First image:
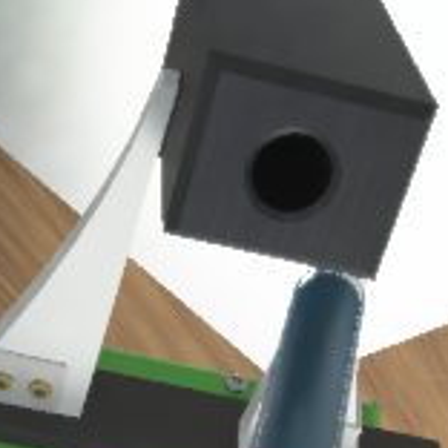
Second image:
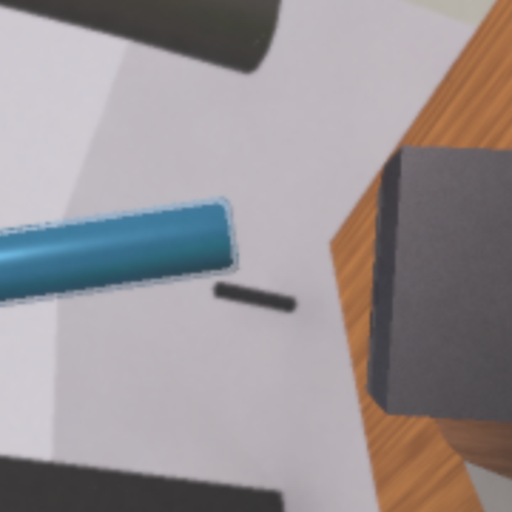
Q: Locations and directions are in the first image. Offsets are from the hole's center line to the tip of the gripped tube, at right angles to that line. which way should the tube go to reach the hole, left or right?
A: left
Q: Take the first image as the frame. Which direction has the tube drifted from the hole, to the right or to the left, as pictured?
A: It has drifted to the right.
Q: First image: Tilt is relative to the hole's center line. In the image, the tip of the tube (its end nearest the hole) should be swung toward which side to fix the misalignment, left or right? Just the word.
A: left
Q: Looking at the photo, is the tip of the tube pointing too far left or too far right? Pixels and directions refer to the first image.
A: It's pointing too far right.
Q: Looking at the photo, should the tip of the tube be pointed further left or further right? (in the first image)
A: It should be pointed further left.
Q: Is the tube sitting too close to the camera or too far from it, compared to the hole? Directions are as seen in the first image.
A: Too far
